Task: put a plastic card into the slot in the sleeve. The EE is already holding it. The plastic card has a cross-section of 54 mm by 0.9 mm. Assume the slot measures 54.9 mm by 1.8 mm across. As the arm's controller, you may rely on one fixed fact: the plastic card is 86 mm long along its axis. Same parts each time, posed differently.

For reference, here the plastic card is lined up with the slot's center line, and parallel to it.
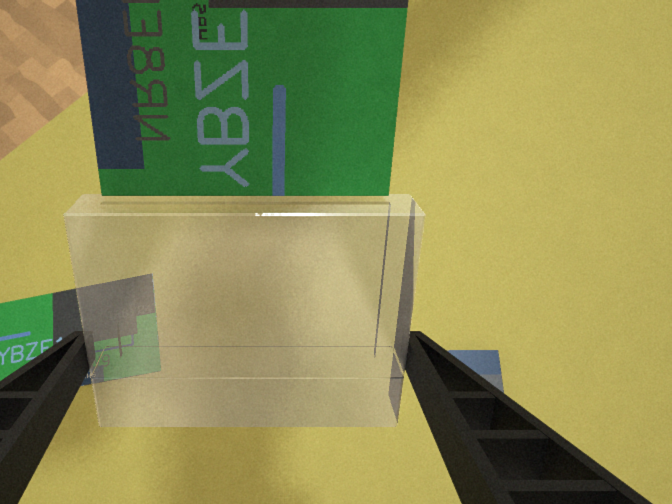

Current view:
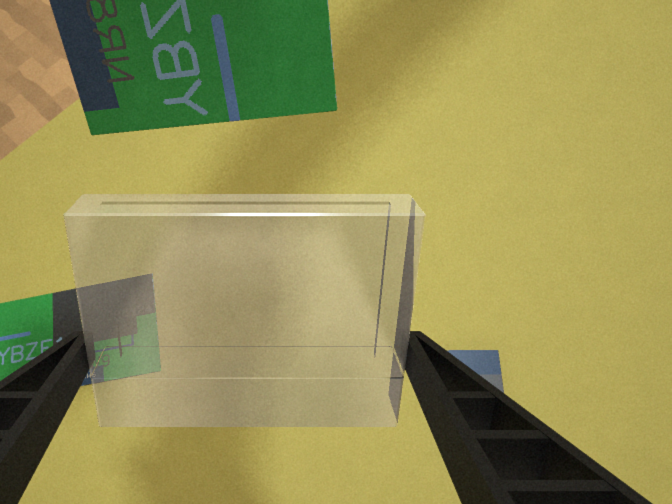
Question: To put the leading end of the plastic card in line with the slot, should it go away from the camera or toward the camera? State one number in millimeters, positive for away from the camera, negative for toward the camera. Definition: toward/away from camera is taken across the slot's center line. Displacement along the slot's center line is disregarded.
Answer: -17

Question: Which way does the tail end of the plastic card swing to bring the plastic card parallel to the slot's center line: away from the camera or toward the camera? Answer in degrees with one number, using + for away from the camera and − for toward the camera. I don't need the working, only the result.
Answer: 3

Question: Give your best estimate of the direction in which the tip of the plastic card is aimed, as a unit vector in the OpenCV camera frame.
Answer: [0.15, 0.85, 0.51]

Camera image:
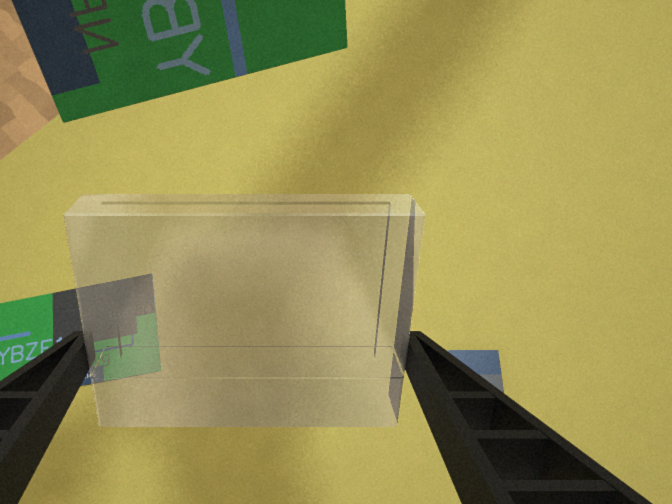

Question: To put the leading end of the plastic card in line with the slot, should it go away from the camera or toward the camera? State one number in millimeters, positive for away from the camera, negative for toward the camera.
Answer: -7

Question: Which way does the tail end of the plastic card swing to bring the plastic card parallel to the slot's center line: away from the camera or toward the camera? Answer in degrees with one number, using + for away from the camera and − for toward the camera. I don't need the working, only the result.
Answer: 16

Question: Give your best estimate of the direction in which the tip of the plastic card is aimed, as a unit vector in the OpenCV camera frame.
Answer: [0.15, 0.72, 0.68]

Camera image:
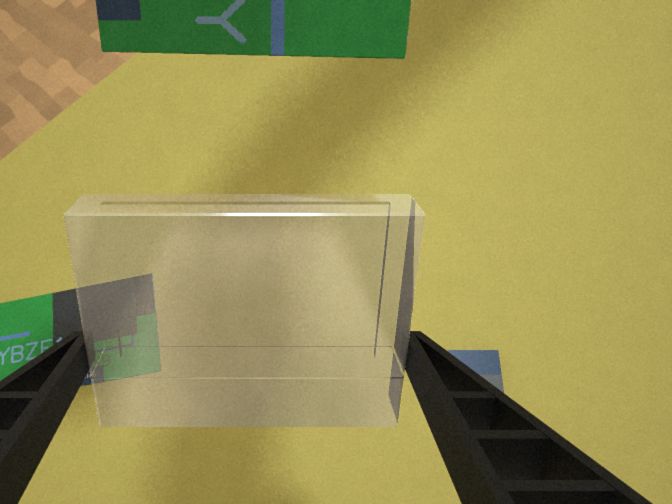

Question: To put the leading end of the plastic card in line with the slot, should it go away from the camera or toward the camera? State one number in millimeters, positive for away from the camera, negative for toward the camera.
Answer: 0

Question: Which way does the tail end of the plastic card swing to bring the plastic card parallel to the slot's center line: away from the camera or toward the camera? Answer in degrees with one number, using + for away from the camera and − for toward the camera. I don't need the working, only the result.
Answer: 0

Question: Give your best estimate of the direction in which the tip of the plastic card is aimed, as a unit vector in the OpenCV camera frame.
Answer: [0.00, 0.89, 0.45]

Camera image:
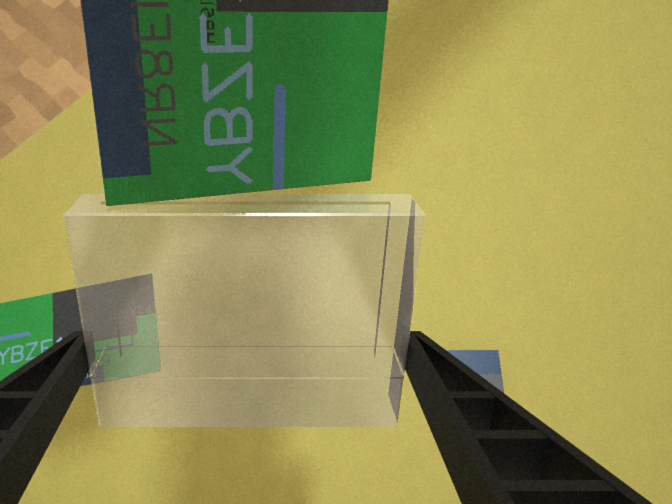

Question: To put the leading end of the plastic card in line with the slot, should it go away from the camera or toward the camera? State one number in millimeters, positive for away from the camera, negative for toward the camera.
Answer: -4

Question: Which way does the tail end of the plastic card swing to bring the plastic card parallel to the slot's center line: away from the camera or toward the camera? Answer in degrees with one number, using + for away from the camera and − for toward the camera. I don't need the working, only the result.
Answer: 1

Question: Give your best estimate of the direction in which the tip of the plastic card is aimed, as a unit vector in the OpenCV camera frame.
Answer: [-0.01, 0.88, 0.47]

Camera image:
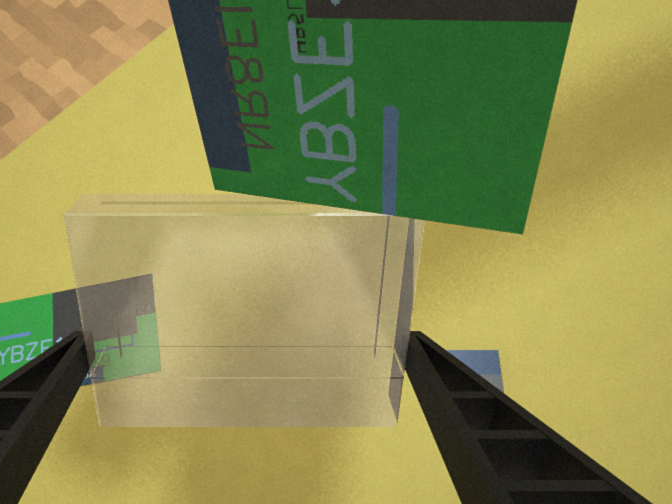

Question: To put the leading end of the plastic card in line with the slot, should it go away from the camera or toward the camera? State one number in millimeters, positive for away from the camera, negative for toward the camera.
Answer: 10

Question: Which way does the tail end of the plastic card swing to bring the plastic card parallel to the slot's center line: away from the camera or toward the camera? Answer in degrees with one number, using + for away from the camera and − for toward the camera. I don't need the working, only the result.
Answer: 19

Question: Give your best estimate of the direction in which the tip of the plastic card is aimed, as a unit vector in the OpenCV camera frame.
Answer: [0.14, 0.69, 0.71]
